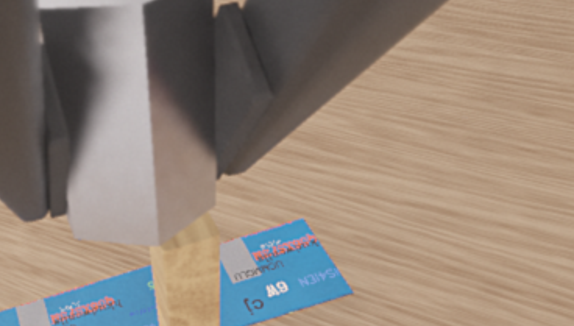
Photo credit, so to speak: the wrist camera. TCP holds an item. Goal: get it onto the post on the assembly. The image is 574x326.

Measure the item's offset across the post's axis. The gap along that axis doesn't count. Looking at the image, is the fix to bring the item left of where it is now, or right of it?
The fix is to bring it right.
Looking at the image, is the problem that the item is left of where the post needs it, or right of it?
It's left of it.
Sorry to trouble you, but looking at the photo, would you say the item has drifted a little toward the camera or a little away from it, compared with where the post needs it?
toward
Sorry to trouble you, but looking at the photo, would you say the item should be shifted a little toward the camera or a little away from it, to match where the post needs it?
away
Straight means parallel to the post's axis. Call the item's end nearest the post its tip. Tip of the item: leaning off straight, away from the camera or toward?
Toward
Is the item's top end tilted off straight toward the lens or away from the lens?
Away from the lens, 14 degrees.
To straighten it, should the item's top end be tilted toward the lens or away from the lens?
Toward the lens, 14 degrees.
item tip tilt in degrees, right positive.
-2
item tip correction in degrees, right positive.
2
